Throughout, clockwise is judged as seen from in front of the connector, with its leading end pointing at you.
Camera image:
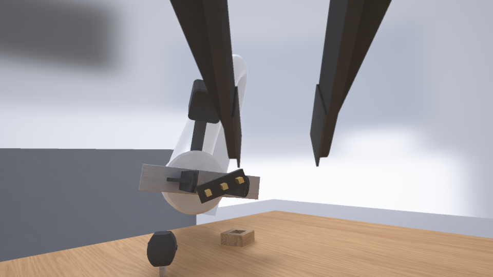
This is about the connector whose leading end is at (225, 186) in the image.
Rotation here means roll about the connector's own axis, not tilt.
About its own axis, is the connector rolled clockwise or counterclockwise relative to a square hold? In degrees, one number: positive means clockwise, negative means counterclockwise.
-27

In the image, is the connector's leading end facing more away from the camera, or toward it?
toward
